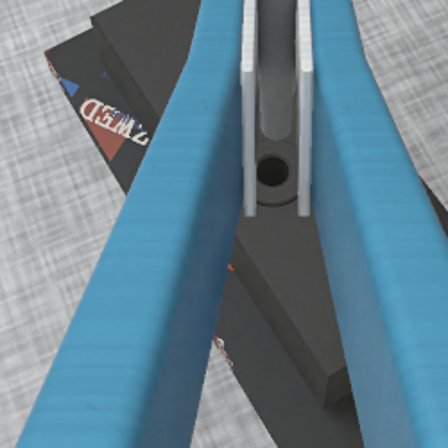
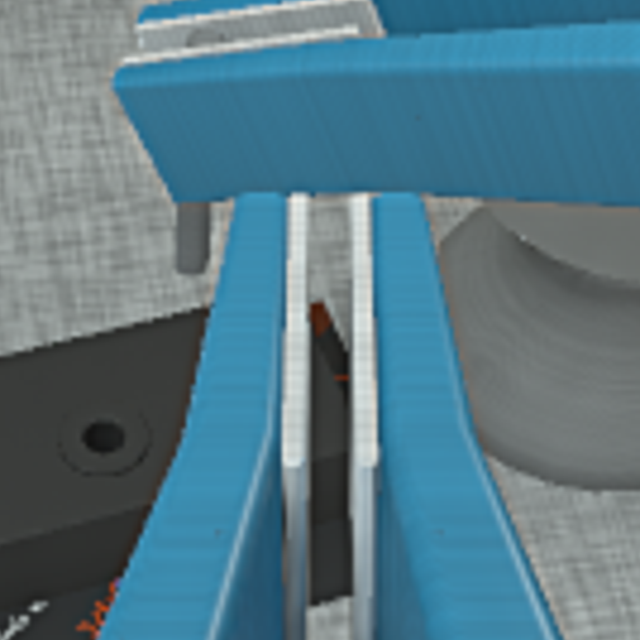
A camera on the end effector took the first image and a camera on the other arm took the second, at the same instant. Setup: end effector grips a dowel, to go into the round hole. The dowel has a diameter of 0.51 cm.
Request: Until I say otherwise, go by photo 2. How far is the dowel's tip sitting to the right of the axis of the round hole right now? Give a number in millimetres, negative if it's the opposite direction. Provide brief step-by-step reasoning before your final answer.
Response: Leading end at (190, 266), round hole at (104, 435)
Gap along the axis ≈ 45.1 mm
Pushed straight in, it lands at (190, 449)
Its miss has a component of 86.2 px right
Scale that way ≈ 6.15 px/mm
Offset = 86.2 / 6.15 = 14.0 mm
So: +14.0
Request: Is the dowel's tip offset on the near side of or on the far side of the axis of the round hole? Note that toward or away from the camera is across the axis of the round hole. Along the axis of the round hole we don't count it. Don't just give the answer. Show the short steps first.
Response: Photo 2: leading end at (190, 266), round hole at (104, 435)
Photo 1: leading end at (276, 127), round hole at (272, 170)
Let g be the gap along the axis, d the offset away from photo 2's camera, and s the offset to the right in photo 2
s ≈ 14.0 mm
In photo 2 it looks 23.4 mm out along the axis: 0.59 g + 0.81 d - 0.03 s = 23.4
In photo 1 it looks 0.7 mm across the axis (right is positive): 0.96 d + 0.28 s = 0.7
Solving: g = 45.0 mm, d = -3.4 mm
So: near side
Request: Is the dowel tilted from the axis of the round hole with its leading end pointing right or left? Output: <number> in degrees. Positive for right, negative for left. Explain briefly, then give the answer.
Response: Leading end at (190, 266)
30 mm back along its center line: (201, 118)
If it were straight, that would be at (190, 116)
The difference has a component of 10.3 px right
At about 7.54 px/mm, that's 10.3 / 7.54 = 1.4 mm
Its back end leans asin(1.4 / 30) = 3° that way, so its leading end points left
So: -3
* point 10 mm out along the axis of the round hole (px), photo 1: (272, 147)
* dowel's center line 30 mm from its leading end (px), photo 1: (276, 32)
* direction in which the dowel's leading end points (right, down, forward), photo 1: [0.00, 0.52, 0.86]
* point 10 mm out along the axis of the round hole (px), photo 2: (101, 397)
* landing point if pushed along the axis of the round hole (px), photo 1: (276, 236)
